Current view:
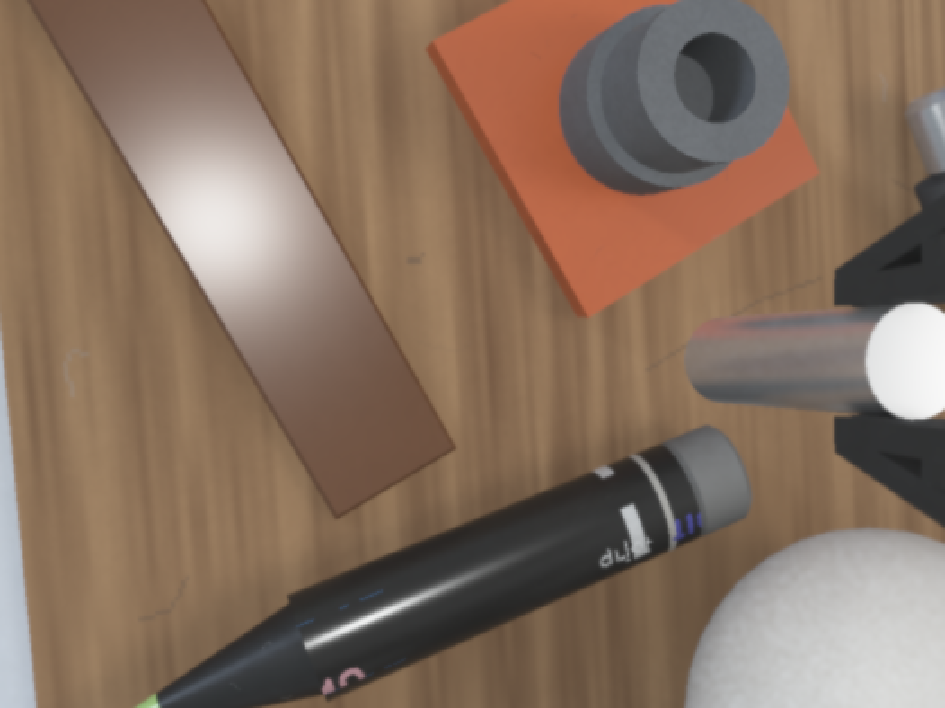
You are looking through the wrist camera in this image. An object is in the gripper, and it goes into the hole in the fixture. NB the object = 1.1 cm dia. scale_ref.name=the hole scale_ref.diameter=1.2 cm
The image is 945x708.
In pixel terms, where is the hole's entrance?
(715, 78)
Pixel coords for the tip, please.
(723, 360)
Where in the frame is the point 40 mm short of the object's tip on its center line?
(900, 361)
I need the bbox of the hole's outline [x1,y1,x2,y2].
[674, 32, 755, 123]
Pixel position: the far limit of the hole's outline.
(755, 73)
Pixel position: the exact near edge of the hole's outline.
(674, 83)
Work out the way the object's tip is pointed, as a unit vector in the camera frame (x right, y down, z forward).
[-0.37, 0.00, 0.93]
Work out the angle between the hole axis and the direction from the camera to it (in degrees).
26°
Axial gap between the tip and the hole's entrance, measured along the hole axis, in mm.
7.6 mm
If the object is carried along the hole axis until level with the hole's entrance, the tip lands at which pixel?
(700, 357)
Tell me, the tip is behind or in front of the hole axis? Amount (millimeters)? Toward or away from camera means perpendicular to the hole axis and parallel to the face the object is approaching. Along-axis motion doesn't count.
in front, 8.6 mm
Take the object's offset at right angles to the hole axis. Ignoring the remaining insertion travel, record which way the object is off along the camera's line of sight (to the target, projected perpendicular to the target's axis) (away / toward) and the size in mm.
Toward, 8.6 mm
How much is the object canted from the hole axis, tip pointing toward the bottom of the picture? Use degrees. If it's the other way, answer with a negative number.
+2
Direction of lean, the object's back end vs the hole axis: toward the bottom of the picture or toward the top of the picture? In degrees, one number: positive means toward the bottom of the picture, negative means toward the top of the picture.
-2
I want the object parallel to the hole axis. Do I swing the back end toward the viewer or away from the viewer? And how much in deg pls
toward, 1°
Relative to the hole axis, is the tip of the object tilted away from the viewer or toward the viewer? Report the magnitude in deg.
toward, 1°
